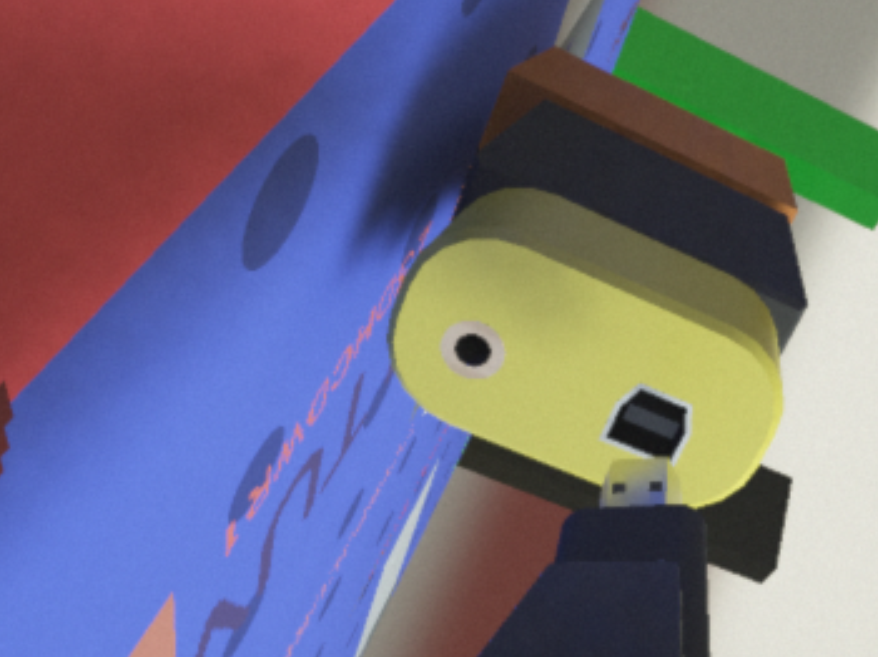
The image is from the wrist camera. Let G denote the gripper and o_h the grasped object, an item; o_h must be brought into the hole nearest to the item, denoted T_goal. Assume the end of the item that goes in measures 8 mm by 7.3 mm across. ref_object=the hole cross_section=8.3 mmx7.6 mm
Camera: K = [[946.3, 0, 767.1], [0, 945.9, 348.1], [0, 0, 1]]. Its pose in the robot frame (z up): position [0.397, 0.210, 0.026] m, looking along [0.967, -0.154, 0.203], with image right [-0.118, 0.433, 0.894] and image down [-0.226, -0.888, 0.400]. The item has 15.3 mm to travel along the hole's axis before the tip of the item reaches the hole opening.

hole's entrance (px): (650, 424)
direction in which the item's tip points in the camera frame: [-0.08, -0.40, 0.91]
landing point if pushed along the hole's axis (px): (653, 420)
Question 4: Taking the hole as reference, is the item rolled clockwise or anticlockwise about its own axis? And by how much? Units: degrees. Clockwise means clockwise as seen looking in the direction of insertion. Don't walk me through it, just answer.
27.1° anticlockwise
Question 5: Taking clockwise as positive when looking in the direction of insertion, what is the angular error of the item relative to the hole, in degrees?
-27.1°
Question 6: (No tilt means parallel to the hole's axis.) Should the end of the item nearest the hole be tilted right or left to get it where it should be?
right
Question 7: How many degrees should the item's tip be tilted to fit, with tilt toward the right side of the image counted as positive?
2.5°
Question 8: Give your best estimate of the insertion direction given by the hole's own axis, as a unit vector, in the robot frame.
[0.98, 0.18, 0.00]
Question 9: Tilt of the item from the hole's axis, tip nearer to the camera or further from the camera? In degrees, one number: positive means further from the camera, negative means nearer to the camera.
-0.5
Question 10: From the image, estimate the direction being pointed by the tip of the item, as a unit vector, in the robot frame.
[0.98, 0.18, -0.04]
